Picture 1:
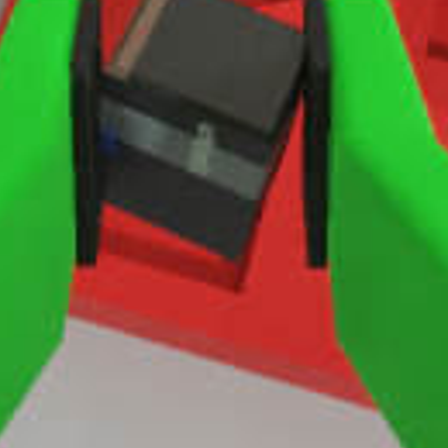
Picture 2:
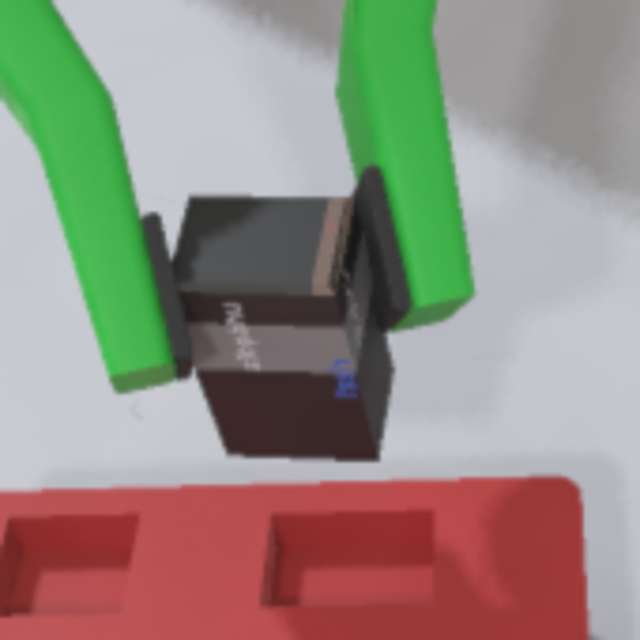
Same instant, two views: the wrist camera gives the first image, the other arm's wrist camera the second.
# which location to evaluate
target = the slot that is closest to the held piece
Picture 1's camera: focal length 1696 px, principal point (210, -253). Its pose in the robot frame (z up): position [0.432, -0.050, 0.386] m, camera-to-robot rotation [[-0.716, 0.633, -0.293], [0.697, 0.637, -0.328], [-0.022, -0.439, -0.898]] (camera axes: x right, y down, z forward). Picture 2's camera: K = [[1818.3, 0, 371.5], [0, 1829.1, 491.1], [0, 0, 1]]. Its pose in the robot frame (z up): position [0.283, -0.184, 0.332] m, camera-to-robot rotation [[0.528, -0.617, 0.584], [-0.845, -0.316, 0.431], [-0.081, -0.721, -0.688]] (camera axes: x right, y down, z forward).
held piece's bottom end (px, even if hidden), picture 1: (185, 182)
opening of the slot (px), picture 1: (176, 205)
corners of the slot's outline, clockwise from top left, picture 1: (115, 120), (275, 166), (240, 294), (76, 244)
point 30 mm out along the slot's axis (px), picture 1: (166, 151)
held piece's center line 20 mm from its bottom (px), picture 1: (203, 103)
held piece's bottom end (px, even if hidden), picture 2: (312, 417)
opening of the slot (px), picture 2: (349, 557)
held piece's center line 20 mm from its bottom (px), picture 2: (280, 310)
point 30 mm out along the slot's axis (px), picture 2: (325, 371)
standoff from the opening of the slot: 22.3 mm
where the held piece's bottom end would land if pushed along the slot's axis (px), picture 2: (331, 550)
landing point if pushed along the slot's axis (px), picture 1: (192, 219)
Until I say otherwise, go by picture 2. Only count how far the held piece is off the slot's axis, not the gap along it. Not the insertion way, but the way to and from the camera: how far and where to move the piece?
1.5 mm closer to the camera
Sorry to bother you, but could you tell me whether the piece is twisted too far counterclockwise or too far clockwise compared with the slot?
Clockwise
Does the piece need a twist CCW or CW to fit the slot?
It needs a 7° twist CCW.
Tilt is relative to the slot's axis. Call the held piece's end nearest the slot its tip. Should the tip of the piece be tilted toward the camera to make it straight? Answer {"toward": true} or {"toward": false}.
{"toward": true}
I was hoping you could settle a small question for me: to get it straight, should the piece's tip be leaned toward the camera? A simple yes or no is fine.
Yes
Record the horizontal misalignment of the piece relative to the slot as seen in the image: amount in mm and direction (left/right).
2.1 mm left
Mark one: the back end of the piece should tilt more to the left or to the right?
right
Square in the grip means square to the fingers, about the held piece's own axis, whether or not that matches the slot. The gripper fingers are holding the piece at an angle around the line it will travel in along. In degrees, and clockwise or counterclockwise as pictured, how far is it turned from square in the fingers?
23 degrees, clockwise
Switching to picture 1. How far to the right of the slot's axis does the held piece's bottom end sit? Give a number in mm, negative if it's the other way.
1.9
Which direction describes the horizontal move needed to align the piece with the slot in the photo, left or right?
Left
